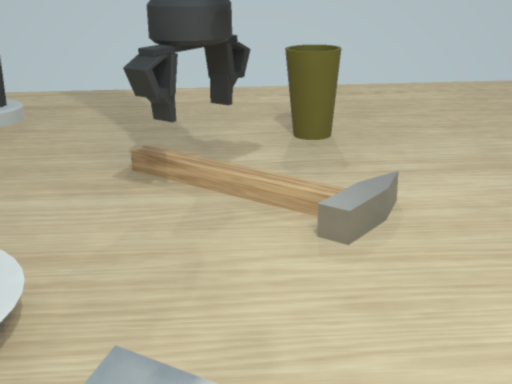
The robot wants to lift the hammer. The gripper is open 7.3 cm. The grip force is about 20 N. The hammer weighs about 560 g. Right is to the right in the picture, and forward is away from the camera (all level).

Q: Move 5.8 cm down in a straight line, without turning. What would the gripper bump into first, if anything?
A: Nothing
